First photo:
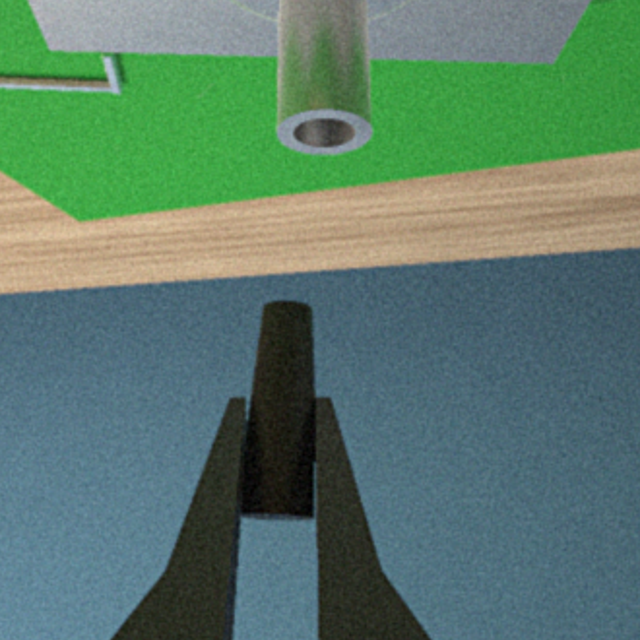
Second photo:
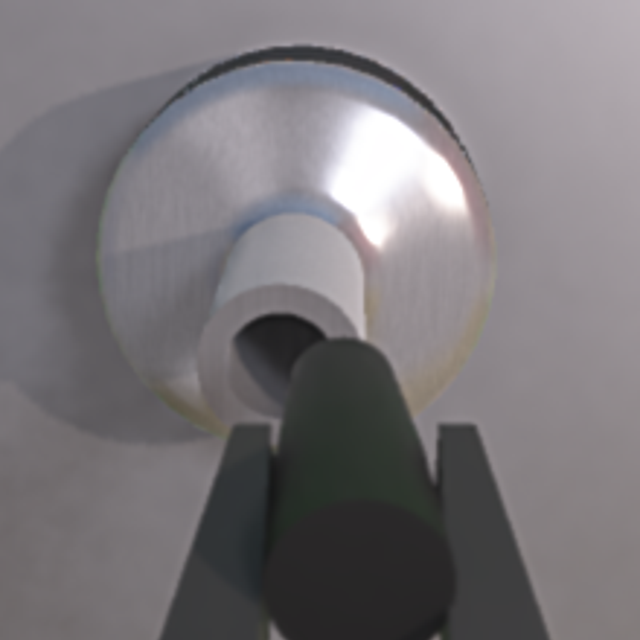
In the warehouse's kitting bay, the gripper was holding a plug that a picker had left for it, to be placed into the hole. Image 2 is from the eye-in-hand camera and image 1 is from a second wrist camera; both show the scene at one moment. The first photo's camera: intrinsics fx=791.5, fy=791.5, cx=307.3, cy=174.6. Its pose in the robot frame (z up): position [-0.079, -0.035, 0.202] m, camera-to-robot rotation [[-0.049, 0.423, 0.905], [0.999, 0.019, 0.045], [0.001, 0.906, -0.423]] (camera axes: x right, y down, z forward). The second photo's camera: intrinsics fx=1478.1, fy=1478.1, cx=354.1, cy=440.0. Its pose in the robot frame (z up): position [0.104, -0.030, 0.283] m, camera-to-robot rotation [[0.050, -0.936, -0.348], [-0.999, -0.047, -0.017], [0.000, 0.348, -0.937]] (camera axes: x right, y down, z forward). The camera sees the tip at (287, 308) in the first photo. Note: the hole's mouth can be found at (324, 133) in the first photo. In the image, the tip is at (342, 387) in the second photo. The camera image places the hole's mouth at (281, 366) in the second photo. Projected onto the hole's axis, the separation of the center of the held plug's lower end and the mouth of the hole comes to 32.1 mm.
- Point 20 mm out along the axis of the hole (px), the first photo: (325, 230)
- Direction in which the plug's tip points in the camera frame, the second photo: [-0.04, -0.39, 0.92]
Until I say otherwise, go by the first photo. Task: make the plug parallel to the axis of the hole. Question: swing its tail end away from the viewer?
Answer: Yes
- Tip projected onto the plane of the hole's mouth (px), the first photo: (289, 152)
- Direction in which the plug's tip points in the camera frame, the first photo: [0.04, -0.89, 0.46]
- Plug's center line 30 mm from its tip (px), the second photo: (356, 547)
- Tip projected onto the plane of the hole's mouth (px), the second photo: (345, 292)
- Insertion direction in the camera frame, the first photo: [0.00, -0.91, 0.42]
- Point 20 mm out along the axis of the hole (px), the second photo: (271, 429)
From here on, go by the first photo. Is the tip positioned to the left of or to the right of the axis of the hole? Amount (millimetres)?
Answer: Left, 7 mm
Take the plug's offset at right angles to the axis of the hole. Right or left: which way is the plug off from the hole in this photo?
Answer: It's off to the left.
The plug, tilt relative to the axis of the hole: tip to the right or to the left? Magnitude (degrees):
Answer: Right, 2 degrees
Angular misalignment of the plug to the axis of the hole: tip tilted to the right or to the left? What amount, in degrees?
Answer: Right, 2 degrees
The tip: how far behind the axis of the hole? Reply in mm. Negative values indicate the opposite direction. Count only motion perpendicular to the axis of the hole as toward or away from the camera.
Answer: +8
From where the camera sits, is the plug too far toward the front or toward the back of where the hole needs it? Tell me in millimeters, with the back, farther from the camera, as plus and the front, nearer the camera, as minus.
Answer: +8 mm
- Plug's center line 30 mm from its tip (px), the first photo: (278, 481)
